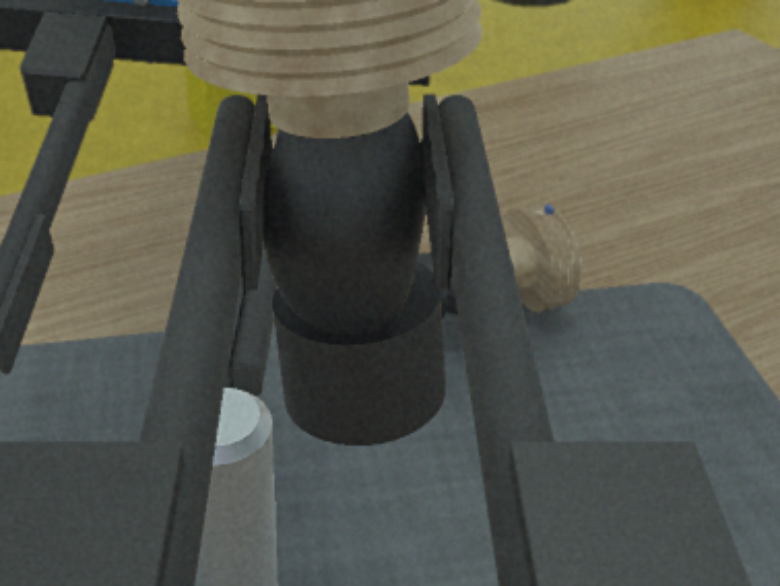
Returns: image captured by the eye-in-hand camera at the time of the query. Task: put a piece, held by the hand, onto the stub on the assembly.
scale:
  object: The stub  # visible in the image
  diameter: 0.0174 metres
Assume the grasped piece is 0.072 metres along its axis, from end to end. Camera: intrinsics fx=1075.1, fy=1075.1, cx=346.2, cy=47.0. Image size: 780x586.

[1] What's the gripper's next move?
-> Tilt the piece's back end 4.4° right and 4.2° towards the camera, pivoting on its leading end. Move the piece 23.4 mm left and 8.3 mm away from the camera. Then guide it straight on.
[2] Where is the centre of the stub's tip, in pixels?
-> (219, 415)
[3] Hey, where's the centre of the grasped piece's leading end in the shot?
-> (364, 391)
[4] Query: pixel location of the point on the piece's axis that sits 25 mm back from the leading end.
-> (352, 250)
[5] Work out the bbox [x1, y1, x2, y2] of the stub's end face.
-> [178, 387, 259, 446]
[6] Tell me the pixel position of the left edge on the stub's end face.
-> (178, 417)
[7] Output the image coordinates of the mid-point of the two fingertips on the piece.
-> (346, 130)
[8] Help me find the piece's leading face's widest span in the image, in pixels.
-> 162
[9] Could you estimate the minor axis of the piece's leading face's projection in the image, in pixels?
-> 104
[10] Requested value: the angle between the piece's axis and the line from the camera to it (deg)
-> 52.1
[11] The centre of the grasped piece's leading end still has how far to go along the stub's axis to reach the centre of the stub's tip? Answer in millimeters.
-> 11.3 mm
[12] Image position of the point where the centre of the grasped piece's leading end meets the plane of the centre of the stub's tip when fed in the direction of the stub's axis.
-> (364, 446)
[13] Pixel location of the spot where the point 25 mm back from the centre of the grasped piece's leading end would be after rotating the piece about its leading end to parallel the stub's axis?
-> (366, 256)
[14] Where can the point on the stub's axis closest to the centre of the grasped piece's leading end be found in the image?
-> (215, 361)
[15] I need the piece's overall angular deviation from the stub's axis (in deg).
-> 6.1
